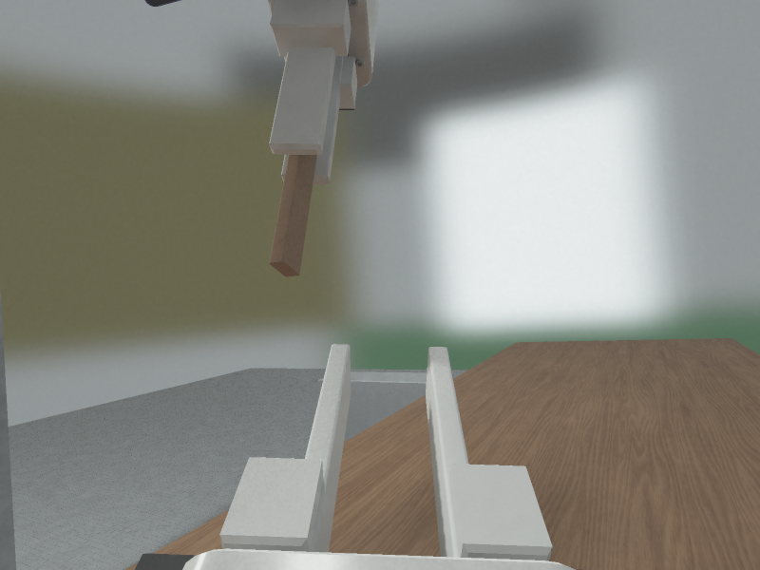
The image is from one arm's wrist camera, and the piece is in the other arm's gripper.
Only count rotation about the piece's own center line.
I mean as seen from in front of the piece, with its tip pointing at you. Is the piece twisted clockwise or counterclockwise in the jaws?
counterclockwise

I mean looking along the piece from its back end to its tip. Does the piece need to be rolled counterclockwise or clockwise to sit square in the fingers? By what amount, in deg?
17° counterclockwise

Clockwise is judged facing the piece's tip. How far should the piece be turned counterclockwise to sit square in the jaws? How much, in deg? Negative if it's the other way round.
-17
